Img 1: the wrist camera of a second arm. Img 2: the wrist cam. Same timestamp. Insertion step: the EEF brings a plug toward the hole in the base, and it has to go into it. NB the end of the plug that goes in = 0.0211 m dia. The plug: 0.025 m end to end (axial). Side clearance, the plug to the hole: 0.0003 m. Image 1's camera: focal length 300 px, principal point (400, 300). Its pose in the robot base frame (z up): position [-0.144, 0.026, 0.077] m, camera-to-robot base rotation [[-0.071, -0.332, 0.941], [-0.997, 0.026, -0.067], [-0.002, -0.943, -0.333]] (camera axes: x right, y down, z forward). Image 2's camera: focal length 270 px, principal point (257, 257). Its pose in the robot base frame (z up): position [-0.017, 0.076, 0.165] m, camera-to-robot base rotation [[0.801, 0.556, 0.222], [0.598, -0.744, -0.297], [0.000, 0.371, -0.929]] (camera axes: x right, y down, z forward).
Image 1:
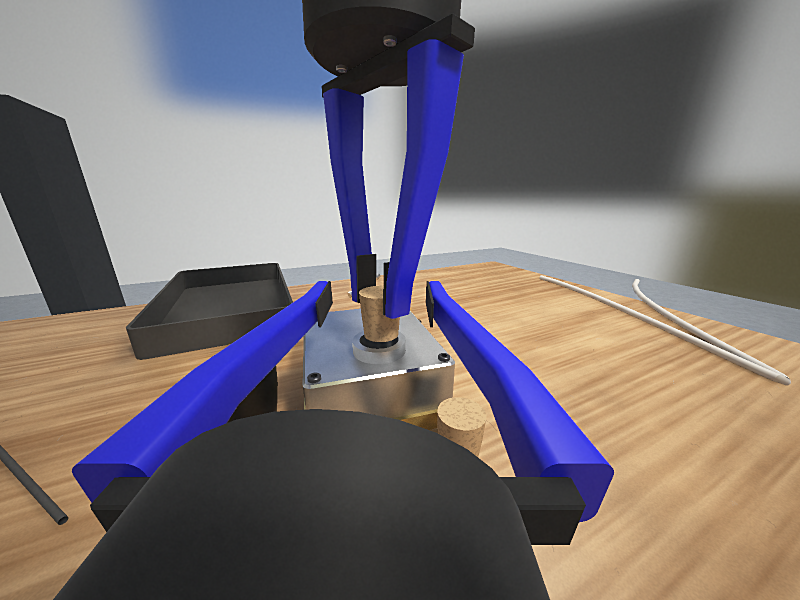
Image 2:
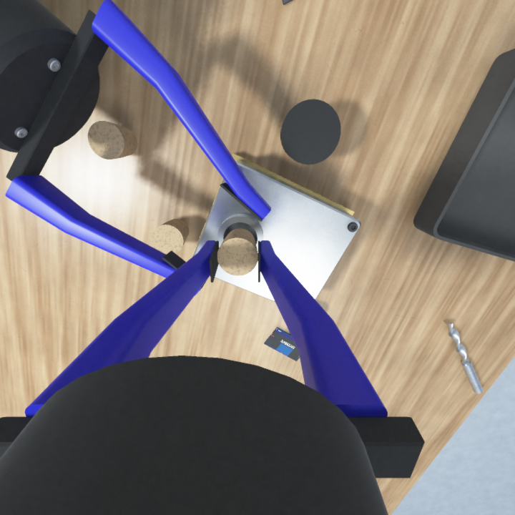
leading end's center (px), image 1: (381, 334)
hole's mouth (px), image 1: (379, 339)
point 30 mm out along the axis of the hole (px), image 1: (377, 287)
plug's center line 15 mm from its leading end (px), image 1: (380, 309)
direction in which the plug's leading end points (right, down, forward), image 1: [0.00, 0.94, 0.33]
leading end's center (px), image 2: (240, 242)
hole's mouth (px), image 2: (240, 239)
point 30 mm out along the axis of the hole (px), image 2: (237, 256)
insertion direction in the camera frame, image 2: [0.00, -0.37, 0.93]
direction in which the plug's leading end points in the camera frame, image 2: [0.00, -0.37, 0.93]
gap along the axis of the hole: 2.5 mm
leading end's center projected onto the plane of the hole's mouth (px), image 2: (240, 241)
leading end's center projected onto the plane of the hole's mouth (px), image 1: (381, 338)
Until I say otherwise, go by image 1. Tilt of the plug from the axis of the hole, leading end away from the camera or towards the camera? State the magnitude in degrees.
0°
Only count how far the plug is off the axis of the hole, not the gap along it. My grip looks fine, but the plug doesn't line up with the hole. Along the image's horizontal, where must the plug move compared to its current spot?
To the left of it.
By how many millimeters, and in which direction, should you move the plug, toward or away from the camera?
1.1 mm toward the camera
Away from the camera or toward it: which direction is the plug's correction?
Toward the camera.
